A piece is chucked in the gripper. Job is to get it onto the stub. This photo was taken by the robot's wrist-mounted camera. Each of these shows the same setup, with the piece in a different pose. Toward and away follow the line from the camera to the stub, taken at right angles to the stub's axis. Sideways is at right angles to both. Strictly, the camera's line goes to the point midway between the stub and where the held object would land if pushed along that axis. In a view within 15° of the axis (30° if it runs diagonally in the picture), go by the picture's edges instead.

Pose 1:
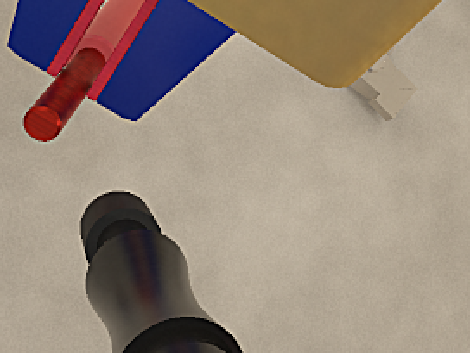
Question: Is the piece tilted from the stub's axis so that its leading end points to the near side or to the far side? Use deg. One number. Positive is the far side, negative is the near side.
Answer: 21
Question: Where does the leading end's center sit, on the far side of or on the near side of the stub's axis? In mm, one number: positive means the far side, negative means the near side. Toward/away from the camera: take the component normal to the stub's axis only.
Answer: 7.3
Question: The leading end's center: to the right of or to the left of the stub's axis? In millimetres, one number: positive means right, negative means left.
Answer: 17.9
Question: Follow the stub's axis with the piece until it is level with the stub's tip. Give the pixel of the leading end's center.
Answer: (121, 214)
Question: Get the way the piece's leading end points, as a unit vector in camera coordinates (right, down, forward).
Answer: [-0.32, -0.09, 0.94]

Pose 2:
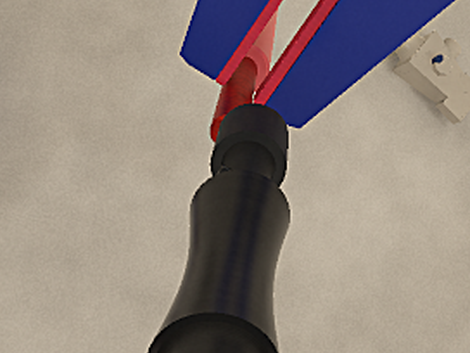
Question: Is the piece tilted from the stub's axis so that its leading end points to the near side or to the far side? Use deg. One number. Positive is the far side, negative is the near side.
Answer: 0
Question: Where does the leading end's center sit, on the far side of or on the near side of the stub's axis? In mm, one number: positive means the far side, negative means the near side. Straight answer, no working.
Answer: -1.0
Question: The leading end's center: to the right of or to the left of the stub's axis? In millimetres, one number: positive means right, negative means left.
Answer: 4.1
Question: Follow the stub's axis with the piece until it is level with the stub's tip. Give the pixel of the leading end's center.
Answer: (254, 132)
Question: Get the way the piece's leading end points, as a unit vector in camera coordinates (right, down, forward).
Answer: [0.00, -0.32, 0.95]

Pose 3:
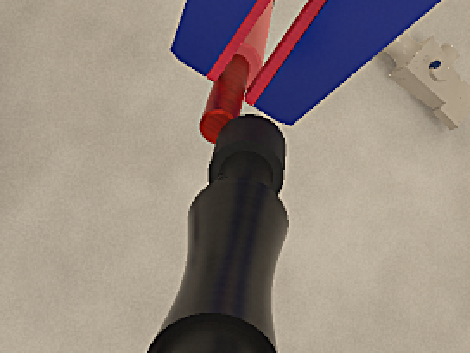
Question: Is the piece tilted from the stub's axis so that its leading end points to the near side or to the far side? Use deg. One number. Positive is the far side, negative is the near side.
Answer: 1
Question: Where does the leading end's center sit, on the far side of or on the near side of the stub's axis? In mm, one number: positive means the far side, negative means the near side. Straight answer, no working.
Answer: 1.8
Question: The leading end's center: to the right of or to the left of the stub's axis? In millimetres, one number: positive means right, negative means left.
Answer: 5.8
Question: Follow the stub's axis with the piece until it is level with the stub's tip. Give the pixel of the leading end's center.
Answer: (251, 146)
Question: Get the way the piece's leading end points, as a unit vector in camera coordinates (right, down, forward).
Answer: [-0.01, -0.29, 0.96]

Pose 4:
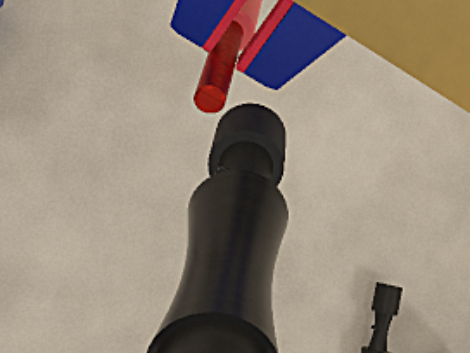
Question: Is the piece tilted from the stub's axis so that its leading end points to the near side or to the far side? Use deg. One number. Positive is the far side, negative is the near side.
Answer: 8
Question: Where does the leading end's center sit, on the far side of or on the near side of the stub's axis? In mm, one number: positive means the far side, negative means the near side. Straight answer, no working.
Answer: -8.1
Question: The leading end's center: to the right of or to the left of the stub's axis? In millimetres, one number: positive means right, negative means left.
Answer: 8.4
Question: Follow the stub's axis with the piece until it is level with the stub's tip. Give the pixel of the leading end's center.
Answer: (262, 74)
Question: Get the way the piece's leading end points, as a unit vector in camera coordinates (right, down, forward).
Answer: [-0.01, -0.32, 0.95]

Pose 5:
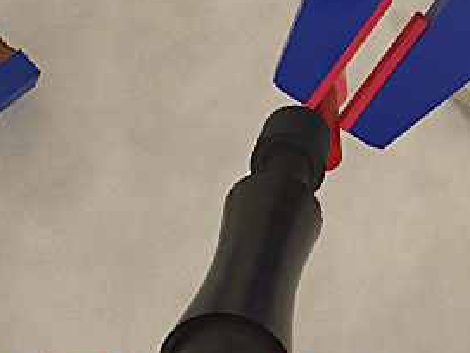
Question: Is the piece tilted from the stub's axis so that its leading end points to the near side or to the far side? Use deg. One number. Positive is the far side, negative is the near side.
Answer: 1
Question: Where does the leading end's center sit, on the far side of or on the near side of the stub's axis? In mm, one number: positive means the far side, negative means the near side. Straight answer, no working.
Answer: -8.5
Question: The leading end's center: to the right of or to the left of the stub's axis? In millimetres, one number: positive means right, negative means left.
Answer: -4.7
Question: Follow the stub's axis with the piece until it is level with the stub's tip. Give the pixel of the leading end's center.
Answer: (297, 112)
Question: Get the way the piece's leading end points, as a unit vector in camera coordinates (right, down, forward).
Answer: [0.10, -0.32, 0.94]

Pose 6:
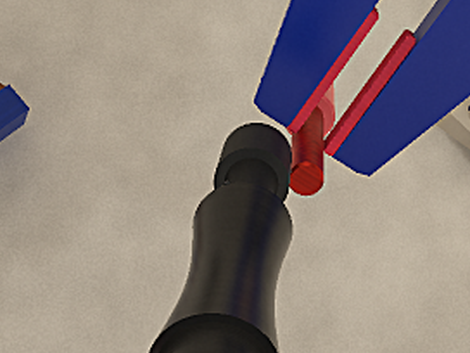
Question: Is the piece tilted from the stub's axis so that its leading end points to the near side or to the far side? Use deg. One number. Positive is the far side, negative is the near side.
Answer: 0
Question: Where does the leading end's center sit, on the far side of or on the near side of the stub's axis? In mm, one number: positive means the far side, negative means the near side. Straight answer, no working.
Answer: -3.9
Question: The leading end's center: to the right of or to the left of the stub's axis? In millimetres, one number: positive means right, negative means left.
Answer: -8.3
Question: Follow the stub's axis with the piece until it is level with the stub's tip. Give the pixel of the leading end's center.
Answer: (257, 152)
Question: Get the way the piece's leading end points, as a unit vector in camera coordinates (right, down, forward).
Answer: [0.01, -0.27, 0.96]

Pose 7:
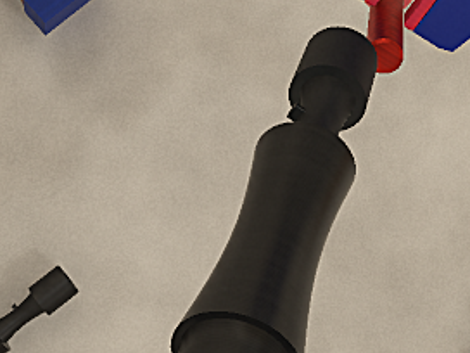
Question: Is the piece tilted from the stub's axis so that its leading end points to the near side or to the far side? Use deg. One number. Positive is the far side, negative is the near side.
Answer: -7
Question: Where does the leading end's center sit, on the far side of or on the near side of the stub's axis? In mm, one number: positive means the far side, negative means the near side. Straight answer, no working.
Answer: -0.1
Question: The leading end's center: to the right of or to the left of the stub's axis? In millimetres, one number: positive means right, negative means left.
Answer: -6.4
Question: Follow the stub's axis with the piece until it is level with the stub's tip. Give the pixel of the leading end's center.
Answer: (342, 52)
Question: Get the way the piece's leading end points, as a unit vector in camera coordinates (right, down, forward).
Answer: [0.20, -0.52, 0.83]

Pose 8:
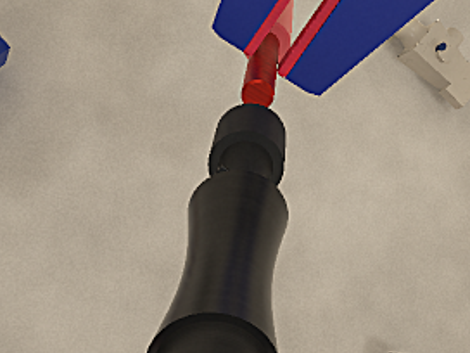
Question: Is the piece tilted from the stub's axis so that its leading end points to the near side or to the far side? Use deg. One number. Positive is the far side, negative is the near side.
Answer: 0
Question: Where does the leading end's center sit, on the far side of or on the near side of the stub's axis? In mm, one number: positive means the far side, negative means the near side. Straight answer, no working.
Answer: 0.0
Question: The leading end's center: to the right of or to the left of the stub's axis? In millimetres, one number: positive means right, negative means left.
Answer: 0.0
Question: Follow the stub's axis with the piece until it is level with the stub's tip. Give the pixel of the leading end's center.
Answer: (257, 96)
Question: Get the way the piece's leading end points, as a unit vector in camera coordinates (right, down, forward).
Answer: [-0.01, -0.32, 0.95]
